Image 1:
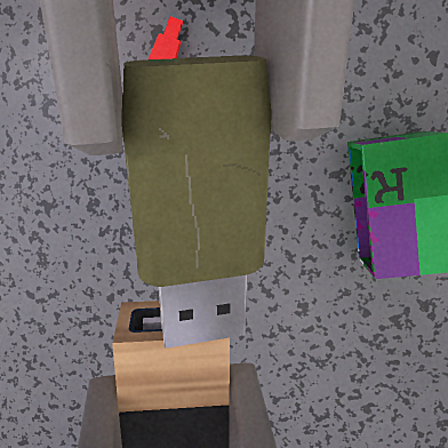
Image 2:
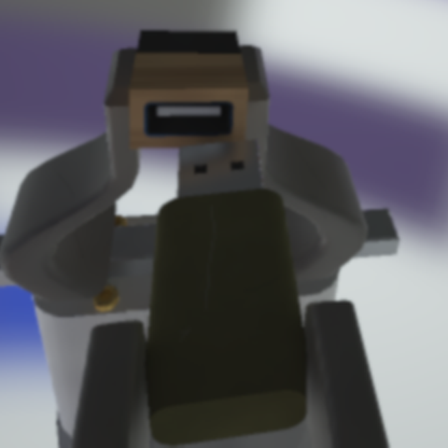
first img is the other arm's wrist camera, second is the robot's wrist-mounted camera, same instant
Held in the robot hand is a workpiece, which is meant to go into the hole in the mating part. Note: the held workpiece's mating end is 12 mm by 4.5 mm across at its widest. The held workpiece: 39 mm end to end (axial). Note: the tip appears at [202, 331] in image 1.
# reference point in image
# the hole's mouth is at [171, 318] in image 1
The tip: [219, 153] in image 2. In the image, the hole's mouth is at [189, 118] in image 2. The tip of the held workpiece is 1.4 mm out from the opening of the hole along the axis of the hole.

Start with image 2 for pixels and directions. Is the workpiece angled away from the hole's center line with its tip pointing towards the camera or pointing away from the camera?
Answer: towards

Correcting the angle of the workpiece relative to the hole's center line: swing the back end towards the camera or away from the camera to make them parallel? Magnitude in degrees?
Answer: towards, 7.1°

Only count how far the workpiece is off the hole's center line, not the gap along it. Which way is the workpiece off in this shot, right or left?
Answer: It's off to the right.

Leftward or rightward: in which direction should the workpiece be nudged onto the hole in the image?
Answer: Leftward

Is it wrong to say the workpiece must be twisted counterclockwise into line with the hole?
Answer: Yes

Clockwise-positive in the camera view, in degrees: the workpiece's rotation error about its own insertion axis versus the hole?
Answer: -6.6°

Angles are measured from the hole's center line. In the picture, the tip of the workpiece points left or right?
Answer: right

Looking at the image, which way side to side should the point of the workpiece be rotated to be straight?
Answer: Left

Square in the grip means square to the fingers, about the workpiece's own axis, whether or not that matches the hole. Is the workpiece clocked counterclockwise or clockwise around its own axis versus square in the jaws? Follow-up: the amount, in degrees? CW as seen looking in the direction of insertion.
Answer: counterclockwise, 2.3°

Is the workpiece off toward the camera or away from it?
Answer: away

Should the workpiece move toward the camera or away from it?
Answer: toward
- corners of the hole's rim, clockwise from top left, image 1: [134, 310], [208, 306], [211, 326], [131, 331]
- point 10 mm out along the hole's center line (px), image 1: [169, 263]
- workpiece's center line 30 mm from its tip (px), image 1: [197, 139]
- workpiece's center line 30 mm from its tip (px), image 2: [226, 332]
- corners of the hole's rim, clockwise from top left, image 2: [146, 104], [231, 103], [229, 133], [146, 134]
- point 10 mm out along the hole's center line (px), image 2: [189, 156]
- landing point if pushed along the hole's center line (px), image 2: [218, 148]
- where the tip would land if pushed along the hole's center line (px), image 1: [202, 338]

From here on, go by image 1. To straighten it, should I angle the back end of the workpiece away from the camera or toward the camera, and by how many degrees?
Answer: Away from the camera, 7.3 degrees

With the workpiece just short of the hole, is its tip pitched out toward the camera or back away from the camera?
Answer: Back away from the camera
